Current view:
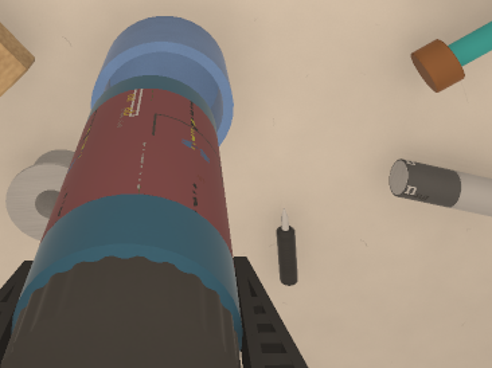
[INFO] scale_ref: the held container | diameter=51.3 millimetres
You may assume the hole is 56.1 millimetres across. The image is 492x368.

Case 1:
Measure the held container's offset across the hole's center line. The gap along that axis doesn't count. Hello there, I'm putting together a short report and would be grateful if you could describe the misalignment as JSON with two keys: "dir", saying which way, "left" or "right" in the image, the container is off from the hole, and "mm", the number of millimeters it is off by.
{"dir": "left", "mm": 3.4}
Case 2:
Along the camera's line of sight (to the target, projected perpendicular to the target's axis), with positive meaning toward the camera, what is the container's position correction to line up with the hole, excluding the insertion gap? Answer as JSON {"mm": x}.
{"mm": -4.8}
